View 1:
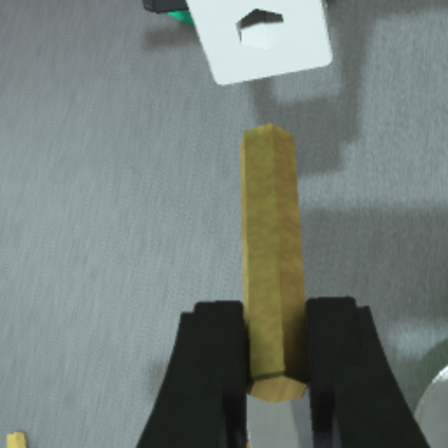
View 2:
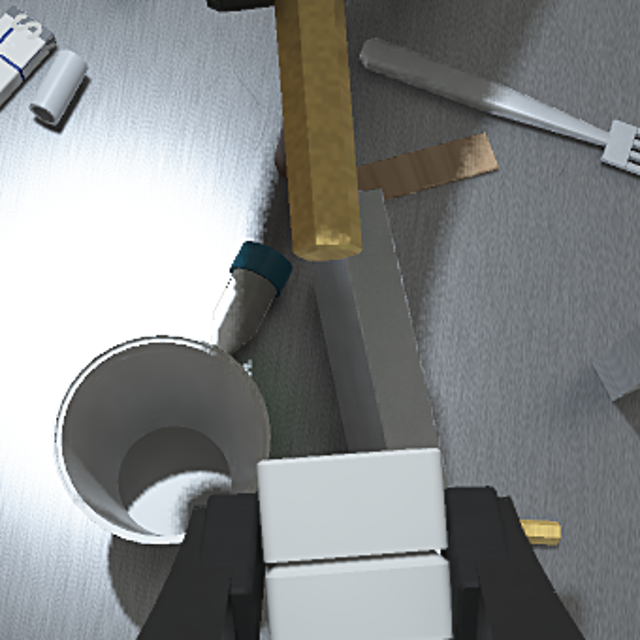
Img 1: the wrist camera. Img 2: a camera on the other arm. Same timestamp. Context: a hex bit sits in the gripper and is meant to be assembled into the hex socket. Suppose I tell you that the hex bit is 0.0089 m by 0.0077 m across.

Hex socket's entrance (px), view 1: x=261, y=29
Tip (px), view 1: x=266, y=140
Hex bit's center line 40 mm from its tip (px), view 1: x=277, y=370
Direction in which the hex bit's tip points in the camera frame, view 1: [0.00, -0.82, 0.58]
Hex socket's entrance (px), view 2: x=343, y=454
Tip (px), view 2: x=328, y=255
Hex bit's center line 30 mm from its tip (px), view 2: x=310, y=15
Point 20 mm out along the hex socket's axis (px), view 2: x=331, y=296
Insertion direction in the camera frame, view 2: [0.08, 1.00, 0.02]
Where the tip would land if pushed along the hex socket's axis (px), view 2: x=343, y=454
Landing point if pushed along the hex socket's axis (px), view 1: x=261, y=29

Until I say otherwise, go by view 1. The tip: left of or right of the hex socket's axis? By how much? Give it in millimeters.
0.0 mm

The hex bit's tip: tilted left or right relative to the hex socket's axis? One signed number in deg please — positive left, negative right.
0

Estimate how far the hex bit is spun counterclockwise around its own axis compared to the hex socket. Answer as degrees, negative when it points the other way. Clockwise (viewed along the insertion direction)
-22

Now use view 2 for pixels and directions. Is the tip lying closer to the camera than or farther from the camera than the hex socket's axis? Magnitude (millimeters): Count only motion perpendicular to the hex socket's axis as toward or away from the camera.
0.0 mm
